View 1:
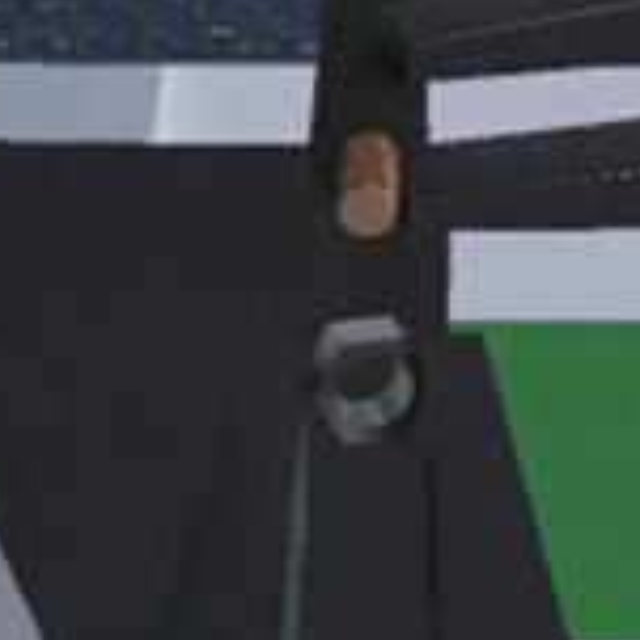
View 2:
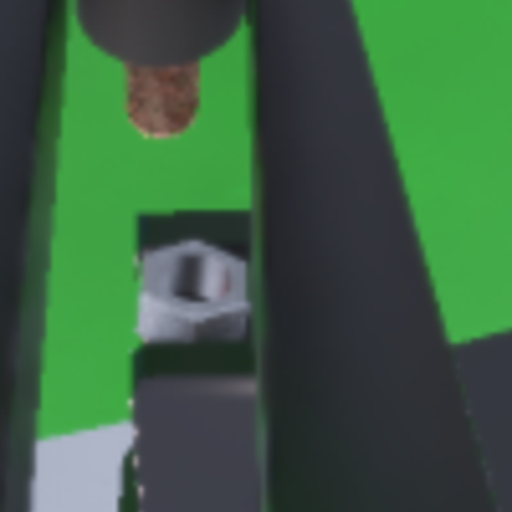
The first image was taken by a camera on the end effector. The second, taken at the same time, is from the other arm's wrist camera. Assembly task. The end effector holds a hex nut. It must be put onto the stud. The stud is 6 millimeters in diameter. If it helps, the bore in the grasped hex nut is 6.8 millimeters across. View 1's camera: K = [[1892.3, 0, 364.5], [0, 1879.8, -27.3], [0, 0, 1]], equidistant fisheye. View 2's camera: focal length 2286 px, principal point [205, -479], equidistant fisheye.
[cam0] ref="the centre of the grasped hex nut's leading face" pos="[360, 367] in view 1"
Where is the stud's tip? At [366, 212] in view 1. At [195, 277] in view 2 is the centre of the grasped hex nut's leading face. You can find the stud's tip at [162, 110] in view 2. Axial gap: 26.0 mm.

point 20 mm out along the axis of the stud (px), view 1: [363, 309]
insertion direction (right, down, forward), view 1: [0.02, -0.33, 0.94]
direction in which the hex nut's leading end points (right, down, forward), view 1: [-0.25, -0.20, 0.95]
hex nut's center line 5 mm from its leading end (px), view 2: [189, 316]
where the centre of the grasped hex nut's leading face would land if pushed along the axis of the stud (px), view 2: [194, 108]

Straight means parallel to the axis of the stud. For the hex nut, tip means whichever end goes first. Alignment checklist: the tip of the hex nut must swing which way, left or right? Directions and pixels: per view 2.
left

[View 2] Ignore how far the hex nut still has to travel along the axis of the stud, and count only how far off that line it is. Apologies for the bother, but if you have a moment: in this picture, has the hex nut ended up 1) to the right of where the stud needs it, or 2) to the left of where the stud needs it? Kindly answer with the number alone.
1

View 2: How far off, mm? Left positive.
-3 mm

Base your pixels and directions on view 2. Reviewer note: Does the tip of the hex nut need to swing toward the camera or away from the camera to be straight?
The tip needs to swing 16° toward the camera.
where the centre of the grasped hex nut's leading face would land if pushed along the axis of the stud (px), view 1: [364, 235]
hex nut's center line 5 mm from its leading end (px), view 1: [374, 390]

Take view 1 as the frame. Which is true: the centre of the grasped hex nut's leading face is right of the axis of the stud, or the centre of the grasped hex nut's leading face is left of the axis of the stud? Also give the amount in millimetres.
0 mm
